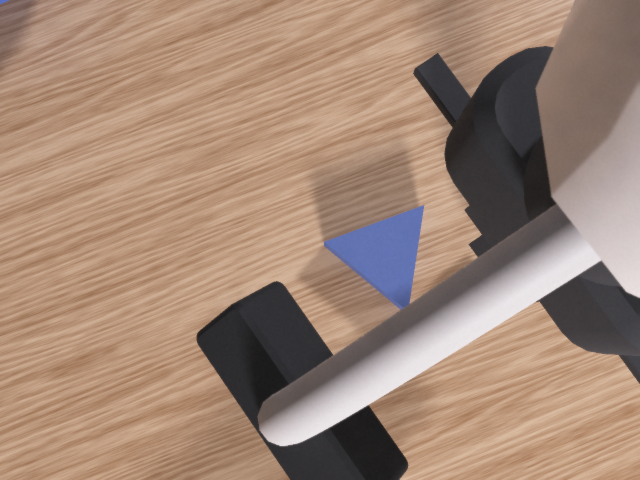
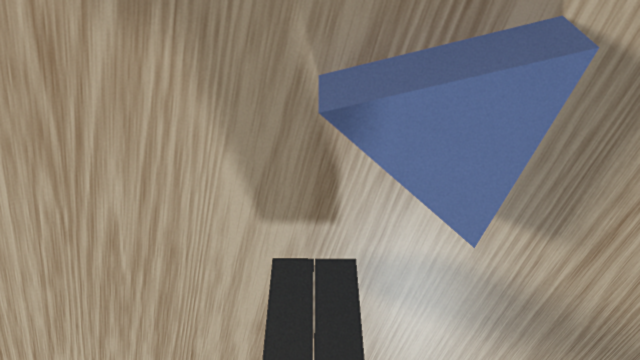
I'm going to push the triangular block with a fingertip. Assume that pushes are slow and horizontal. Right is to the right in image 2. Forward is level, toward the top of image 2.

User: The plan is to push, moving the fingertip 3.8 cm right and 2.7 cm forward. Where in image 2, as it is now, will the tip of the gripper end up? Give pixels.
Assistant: [514, 174]

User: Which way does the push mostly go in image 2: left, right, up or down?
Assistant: right

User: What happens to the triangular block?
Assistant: It slides, and turns counterclockwise by about 50° (seen from above).

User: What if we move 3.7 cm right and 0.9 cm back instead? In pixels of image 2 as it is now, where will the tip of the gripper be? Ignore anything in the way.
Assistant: [473, 300]
